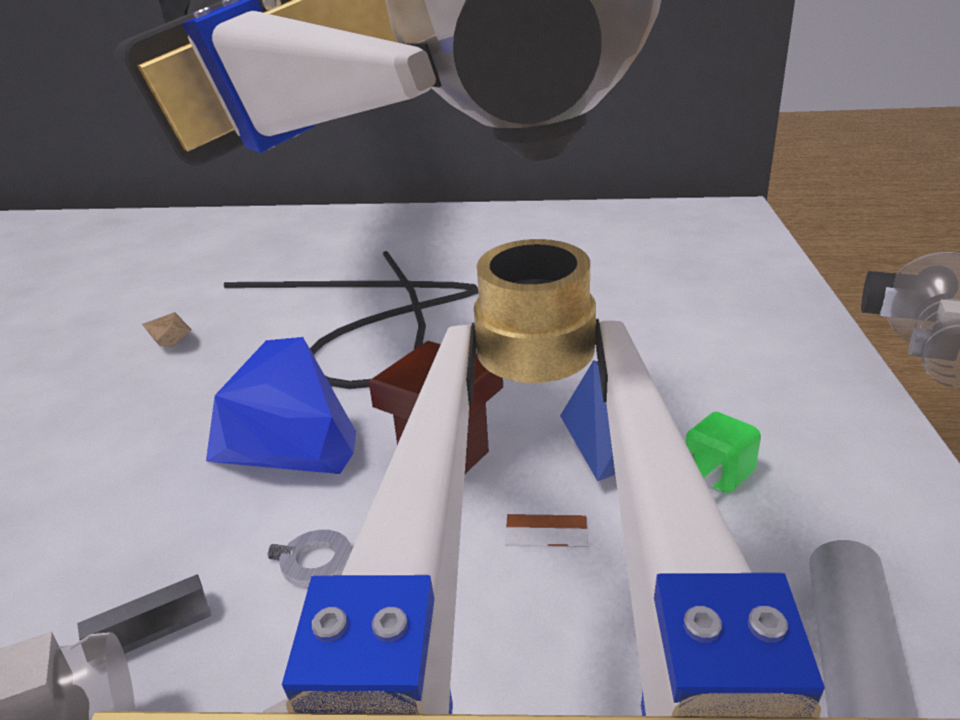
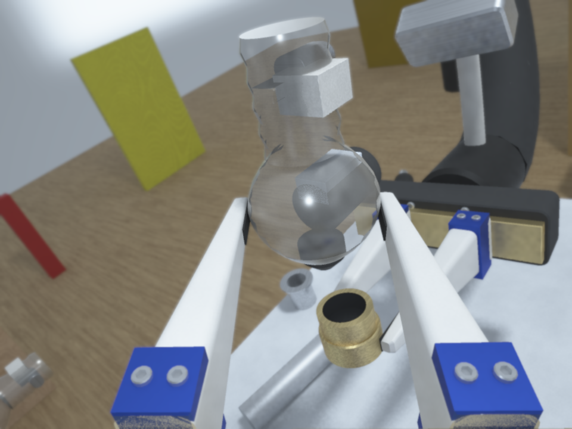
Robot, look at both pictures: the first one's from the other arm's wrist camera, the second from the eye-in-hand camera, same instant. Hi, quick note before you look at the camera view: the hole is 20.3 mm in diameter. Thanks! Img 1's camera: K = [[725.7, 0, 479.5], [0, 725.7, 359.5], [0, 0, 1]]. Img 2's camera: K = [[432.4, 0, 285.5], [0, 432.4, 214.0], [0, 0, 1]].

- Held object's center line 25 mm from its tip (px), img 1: (527,27)
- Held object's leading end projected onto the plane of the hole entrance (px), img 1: (544,259)
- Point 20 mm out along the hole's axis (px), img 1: (530,179)

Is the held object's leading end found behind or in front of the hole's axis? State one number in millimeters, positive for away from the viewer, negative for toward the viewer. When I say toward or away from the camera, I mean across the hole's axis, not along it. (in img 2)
0
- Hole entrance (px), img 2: (344,306)
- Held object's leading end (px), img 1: (542,153)
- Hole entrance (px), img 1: (533,263)

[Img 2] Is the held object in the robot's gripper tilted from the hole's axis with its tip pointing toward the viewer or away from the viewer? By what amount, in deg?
Away, 3.9 deg

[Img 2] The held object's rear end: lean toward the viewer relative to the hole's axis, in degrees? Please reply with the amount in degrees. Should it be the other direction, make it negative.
3.9
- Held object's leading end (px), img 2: (324,263)

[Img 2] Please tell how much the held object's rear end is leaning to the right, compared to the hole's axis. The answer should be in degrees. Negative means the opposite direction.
3.9

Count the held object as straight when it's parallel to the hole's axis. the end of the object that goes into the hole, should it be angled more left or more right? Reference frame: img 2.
right
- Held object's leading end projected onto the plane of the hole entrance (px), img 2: (336,308)
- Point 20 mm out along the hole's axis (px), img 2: (334,271)

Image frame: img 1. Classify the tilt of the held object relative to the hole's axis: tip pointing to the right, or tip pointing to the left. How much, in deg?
Right, 5.5 deg

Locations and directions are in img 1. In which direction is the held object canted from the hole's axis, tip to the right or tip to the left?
Right
